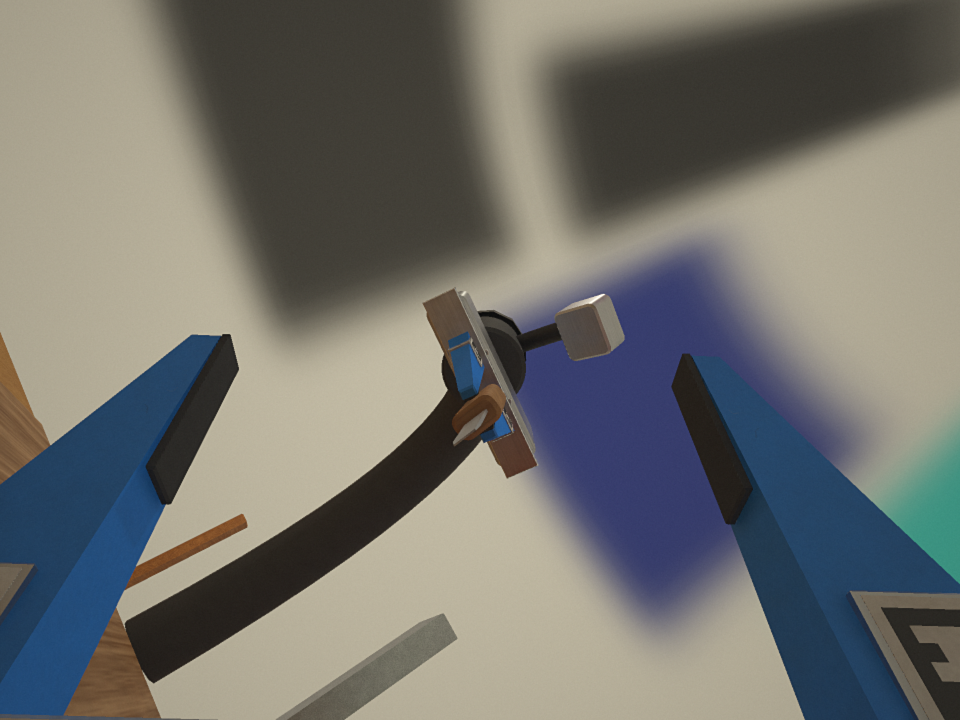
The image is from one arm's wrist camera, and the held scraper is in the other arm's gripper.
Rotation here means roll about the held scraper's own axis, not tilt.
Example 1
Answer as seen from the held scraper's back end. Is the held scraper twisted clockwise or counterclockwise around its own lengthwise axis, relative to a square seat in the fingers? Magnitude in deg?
13° clockwise
